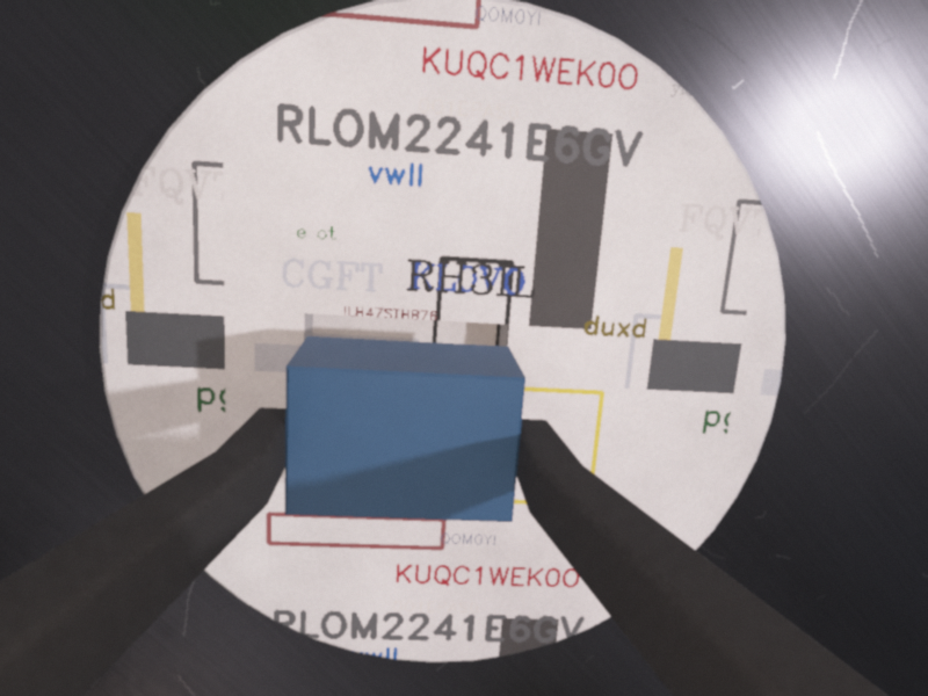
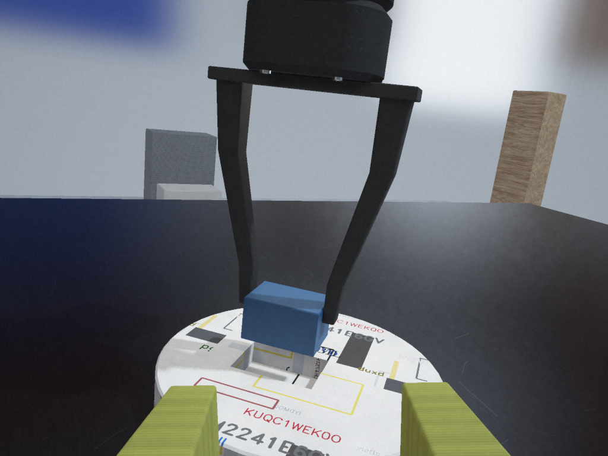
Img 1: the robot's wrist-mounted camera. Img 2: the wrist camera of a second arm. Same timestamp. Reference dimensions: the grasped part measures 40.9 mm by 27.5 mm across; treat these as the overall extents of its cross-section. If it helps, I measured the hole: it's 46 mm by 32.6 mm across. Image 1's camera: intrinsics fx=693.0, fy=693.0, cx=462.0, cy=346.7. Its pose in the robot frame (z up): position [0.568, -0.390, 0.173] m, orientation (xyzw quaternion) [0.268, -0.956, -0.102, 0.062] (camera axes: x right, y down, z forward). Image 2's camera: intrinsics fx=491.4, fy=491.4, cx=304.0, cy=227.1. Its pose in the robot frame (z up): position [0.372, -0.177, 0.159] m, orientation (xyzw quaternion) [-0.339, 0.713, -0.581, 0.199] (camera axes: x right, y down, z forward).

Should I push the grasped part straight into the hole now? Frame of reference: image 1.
Yes. It's lined up and straight, so push it straight in.
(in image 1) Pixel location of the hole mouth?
(404, 387)
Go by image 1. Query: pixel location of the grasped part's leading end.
(405, 404)
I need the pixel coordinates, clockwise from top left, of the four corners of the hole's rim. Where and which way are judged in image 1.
(304, 313), (508, 324), (497, 457), (302, 450)
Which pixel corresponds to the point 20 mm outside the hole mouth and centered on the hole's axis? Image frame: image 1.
(402, 416)
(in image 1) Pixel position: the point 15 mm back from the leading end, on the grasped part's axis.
(404, 429)
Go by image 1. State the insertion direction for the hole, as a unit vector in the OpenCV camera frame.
[-0.06, -0.23, 0.97]
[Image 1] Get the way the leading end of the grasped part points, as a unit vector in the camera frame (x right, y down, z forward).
[-0.06, -0.23, 0.97]
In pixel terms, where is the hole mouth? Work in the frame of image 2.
(280, 363)
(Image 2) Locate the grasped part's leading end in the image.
(285, 337)
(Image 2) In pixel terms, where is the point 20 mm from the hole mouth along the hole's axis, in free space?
(284, 330)
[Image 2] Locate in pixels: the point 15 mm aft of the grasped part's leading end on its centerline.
(288, 312)
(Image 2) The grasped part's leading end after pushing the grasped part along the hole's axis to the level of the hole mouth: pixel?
(282, 362)
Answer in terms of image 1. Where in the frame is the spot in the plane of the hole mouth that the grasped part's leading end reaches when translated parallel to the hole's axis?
(406, 383)
